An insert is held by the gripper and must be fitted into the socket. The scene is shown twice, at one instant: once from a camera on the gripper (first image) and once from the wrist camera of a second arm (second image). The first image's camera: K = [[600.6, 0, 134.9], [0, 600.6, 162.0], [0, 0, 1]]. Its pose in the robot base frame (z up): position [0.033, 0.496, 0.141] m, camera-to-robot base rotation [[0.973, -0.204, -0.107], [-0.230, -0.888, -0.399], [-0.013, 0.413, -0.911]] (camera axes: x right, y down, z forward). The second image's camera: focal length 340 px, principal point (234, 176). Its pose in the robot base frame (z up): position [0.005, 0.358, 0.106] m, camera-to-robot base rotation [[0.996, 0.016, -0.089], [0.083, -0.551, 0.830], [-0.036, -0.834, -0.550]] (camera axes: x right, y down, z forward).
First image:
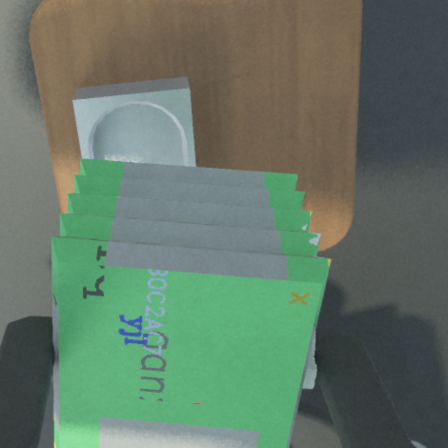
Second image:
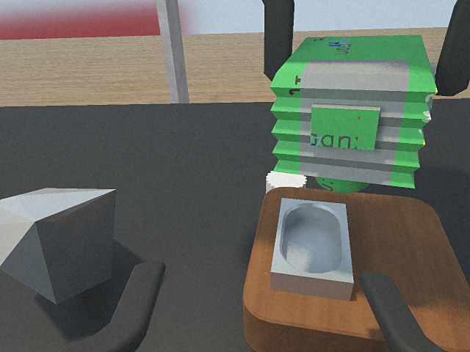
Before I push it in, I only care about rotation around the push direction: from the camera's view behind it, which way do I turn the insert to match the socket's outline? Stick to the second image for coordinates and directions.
Counterclockwise

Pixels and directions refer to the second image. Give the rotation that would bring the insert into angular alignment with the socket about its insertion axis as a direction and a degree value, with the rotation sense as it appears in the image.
anticlockwise 9 deg

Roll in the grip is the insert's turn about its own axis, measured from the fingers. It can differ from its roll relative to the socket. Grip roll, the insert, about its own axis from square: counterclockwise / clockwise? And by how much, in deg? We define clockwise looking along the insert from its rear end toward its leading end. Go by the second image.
0 degrees

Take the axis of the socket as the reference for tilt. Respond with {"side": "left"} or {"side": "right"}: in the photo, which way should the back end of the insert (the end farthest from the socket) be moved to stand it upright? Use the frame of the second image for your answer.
{"side": "right"}

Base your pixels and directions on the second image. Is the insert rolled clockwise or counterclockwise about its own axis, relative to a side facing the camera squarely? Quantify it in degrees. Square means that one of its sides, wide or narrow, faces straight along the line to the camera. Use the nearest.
3 degrees clockwise

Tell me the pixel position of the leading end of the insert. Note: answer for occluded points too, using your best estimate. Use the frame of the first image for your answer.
(178, 243)

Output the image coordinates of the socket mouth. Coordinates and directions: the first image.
(140, 176)

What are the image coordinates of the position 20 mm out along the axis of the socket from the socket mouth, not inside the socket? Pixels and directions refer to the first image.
(140, 224)

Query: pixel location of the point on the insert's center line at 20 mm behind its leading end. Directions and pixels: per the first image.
(178, 322)

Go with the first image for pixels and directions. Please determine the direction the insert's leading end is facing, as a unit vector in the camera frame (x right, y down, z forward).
[0.07, -0.43, 0.90]

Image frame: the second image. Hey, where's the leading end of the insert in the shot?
(344, 165)

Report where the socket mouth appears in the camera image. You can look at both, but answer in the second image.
(312, 234)

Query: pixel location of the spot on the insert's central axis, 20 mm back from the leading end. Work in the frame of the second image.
(351, 97)

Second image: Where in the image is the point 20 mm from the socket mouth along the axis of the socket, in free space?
(318, 184)

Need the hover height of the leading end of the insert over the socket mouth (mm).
27

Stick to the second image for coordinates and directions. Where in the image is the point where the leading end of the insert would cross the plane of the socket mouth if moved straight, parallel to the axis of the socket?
(332, 236)

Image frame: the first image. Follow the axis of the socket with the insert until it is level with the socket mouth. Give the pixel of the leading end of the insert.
(172, 173)
